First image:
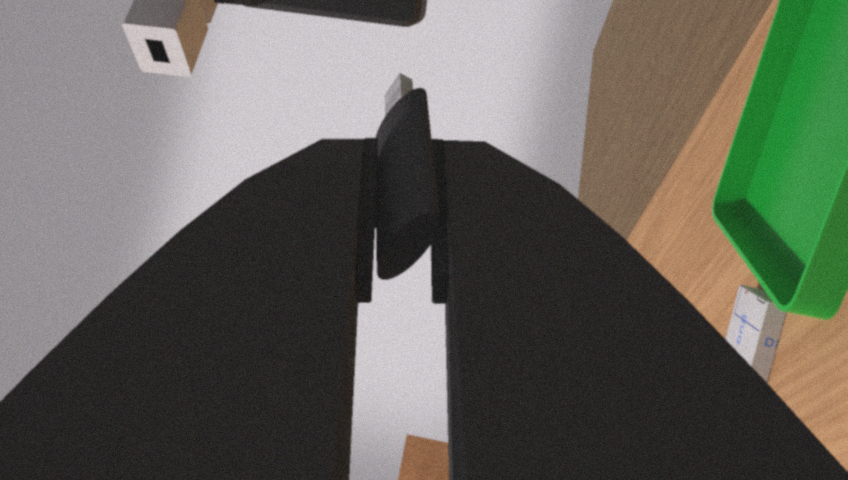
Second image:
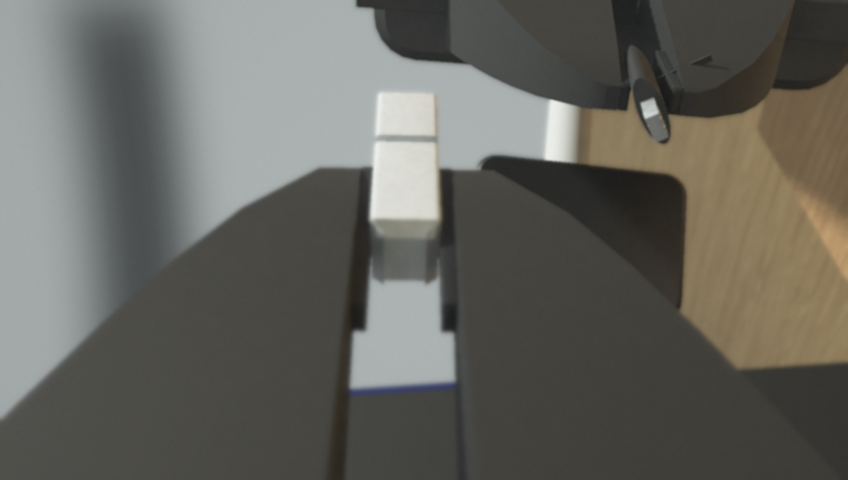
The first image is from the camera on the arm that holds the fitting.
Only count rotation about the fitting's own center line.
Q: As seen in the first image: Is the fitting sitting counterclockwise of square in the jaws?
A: No
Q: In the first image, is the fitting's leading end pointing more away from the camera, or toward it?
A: Away
